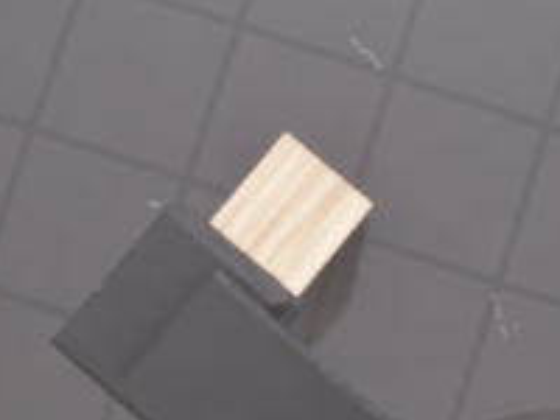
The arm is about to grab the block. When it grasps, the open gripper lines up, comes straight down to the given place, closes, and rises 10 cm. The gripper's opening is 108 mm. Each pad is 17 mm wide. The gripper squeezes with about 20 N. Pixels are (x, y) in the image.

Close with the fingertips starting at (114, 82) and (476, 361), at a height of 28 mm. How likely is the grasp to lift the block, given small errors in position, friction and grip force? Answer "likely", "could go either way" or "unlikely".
unlikely
